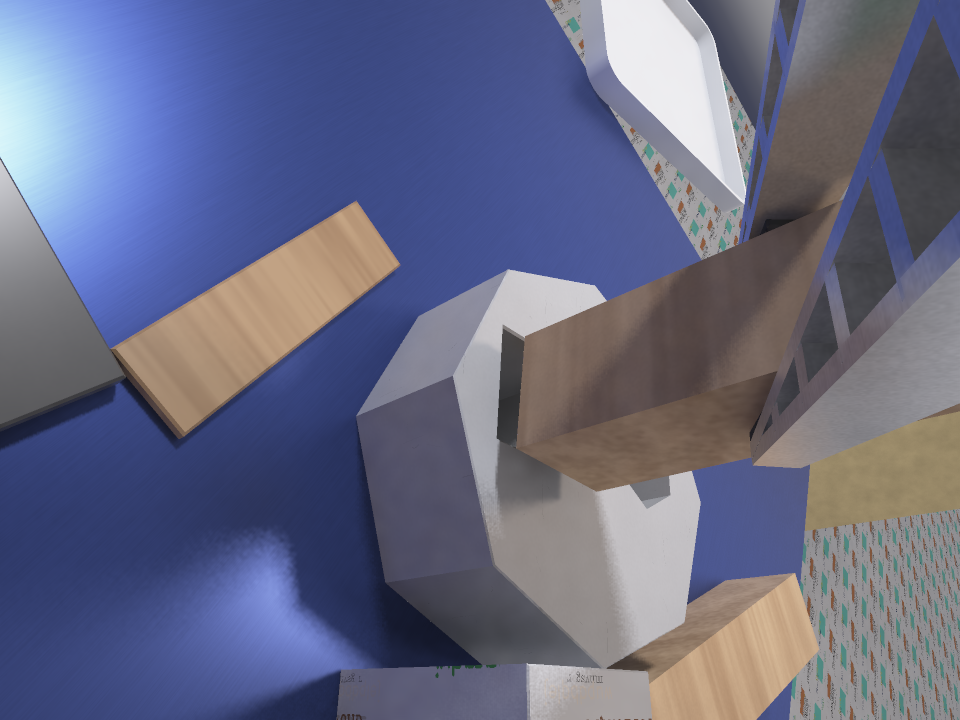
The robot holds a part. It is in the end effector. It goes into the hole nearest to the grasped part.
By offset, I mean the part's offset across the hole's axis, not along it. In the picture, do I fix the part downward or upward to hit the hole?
Fix it upward in the picture.
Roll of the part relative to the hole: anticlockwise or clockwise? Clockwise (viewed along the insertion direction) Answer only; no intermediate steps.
clockwise
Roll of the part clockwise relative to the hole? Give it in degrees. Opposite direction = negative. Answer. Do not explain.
+3
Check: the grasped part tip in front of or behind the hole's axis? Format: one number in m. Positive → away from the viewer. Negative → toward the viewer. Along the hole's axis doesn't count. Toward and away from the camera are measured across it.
-0.0044
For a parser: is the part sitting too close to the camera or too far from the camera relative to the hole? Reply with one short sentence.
It is too close to the camera.
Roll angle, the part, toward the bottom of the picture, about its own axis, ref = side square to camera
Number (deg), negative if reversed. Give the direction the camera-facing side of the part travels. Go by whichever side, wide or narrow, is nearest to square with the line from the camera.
-34
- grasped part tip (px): [559, 415]
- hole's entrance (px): [541, 401]
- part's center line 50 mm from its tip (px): [755, 351]
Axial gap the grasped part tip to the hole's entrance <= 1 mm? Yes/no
no
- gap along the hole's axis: 0.0069 m
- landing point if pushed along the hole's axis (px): [537, 421]
